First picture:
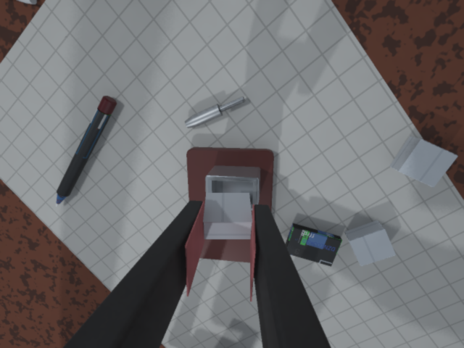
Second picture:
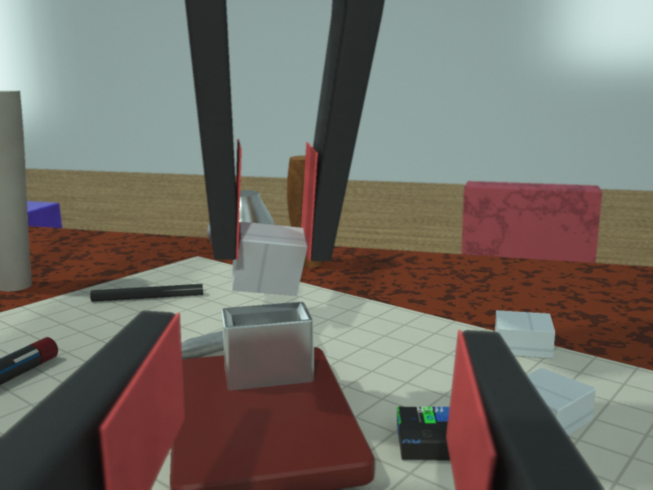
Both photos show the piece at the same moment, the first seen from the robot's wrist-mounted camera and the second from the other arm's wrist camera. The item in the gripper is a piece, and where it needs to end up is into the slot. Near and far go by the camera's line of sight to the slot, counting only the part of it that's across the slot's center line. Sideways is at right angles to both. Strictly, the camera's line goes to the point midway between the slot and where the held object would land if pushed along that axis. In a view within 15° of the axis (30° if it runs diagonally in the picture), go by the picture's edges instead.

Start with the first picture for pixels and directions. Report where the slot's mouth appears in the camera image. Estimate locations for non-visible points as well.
(231, 193)

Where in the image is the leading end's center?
(227, 201)

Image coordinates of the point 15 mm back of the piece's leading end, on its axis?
(227, 220)

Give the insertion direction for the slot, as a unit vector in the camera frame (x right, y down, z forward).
[0.14, -0.28, 0.95]

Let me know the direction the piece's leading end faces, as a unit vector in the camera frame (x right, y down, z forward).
[-0.01, -0.58, 0.82]

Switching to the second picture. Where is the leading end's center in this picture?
(263, 283)

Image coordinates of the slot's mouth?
(266, 313)

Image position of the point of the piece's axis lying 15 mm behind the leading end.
(269, 250)

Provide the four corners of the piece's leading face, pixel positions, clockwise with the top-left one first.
(231, 271), (293, 276), (296, 296), (232, 291)

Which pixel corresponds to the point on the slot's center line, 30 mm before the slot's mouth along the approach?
(263, 237)

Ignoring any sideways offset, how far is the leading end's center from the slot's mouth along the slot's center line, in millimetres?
12.1 mm

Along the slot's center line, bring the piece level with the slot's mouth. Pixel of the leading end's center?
(264, 314)

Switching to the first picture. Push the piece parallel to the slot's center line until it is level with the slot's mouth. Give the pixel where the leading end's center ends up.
(230, 193)

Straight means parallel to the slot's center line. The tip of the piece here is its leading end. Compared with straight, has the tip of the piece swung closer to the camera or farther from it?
closer

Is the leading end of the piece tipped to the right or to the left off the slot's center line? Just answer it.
Left

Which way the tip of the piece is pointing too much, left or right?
It points too much to the left.

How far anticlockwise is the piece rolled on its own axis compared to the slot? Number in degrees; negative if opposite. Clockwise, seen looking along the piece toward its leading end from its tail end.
-2
